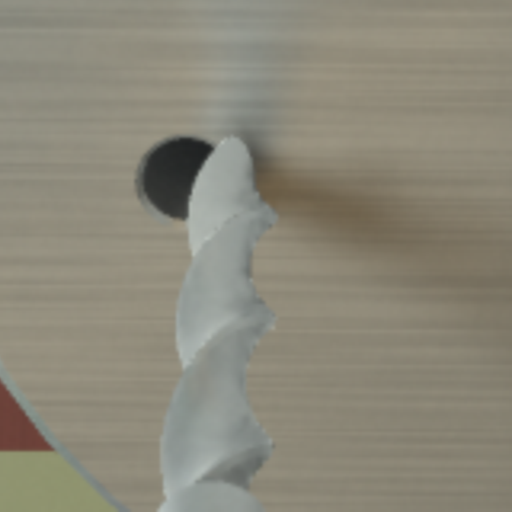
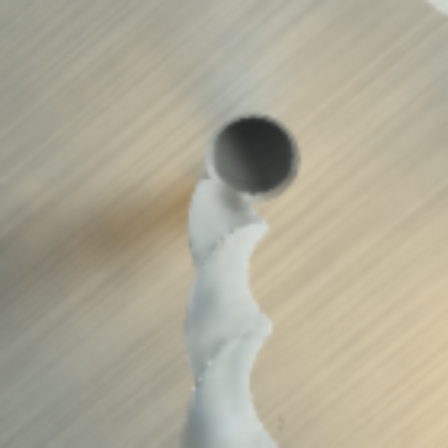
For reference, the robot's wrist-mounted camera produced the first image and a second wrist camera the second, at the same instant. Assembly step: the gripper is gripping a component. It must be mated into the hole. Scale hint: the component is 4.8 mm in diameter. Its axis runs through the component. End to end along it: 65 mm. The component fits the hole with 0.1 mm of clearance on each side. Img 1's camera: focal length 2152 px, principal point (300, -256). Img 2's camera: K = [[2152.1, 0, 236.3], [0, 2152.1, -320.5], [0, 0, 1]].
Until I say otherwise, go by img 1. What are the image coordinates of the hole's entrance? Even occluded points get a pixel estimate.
(186, 182)

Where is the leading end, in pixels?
(235, 176)

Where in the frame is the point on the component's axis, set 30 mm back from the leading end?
(217, 455)

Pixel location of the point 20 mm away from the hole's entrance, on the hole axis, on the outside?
(164, 359)

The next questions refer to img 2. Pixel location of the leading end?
(228, 206)

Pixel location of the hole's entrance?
(252, 158)

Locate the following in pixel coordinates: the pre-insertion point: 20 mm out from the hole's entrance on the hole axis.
(252, 314)

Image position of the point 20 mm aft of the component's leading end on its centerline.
(229, 379)

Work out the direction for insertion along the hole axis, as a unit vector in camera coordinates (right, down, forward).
[0.01, -0.18, 0.98]

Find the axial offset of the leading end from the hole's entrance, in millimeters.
1.2 mm

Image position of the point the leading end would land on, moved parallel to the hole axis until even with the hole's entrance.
(228, 197)

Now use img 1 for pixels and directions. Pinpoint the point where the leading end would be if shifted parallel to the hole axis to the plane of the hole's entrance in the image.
(236, 167)

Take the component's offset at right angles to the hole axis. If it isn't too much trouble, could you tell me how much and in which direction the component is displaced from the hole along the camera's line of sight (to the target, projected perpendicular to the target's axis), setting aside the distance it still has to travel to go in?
1.1 mm toward the camera

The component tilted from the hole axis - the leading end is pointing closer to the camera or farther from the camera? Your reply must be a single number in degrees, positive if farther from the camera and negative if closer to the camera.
2

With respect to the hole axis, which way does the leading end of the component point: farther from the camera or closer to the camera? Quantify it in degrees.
farther, 2°

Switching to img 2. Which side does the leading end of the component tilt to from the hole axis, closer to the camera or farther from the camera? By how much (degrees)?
closer, 1°
